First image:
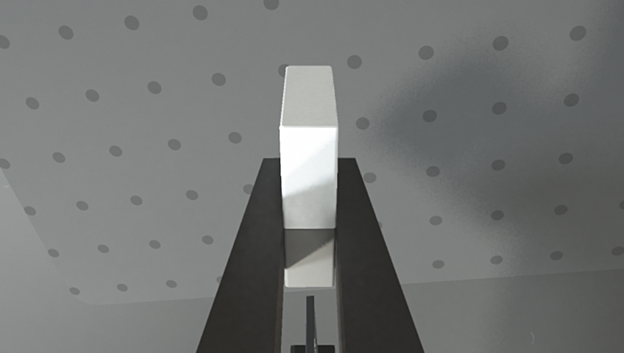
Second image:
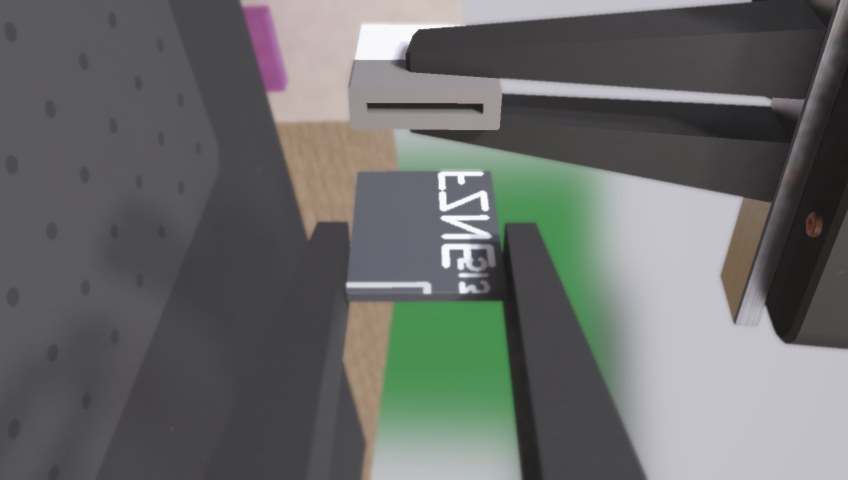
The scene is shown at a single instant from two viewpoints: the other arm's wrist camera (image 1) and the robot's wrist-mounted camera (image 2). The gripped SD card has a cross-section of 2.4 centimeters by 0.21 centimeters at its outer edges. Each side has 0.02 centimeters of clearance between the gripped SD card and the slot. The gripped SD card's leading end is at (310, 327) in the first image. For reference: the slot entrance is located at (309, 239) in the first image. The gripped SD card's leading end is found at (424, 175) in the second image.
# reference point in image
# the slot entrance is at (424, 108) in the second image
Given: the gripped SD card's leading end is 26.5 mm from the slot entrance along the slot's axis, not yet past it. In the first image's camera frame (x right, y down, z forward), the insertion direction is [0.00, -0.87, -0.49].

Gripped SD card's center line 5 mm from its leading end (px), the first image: (311, 342)
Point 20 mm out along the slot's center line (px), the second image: (424, 156)
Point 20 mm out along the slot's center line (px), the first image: (309, 307)
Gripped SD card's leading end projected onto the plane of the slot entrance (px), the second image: (425, 108)
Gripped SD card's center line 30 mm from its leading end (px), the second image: (426, 288)
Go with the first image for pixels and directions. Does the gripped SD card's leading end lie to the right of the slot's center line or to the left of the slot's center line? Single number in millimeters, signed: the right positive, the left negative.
0.0
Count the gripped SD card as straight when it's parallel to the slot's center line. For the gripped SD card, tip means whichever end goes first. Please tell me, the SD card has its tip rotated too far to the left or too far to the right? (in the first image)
Too far to the left.
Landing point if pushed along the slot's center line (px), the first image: (309, 239)
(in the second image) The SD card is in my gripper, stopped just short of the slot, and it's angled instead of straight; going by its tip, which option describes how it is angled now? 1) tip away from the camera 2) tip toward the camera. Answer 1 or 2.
2
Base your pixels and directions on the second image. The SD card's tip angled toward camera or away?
toward
